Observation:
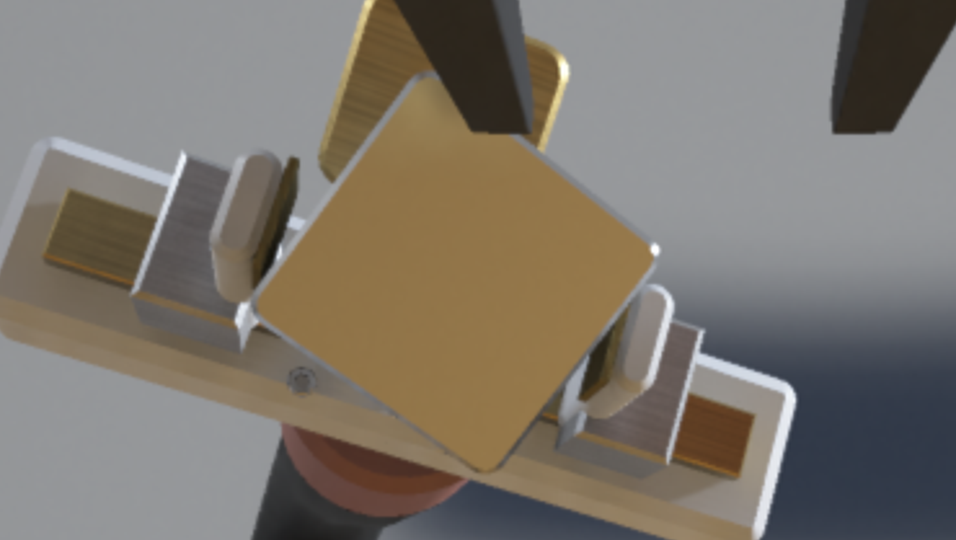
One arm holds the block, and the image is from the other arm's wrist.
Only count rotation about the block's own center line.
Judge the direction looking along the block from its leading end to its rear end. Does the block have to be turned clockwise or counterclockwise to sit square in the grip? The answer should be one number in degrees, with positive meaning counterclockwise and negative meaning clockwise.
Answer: 18
